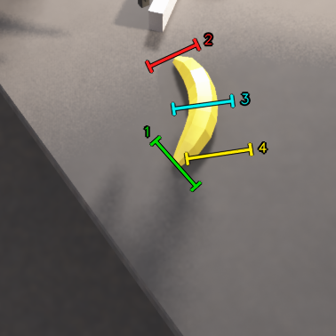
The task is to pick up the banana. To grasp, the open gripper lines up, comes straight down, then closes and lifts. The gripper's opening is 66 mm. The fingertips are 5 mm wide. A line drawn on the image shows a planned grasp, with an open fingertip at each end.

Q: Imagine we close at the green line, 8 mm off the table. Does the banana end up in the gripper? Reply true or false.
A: false
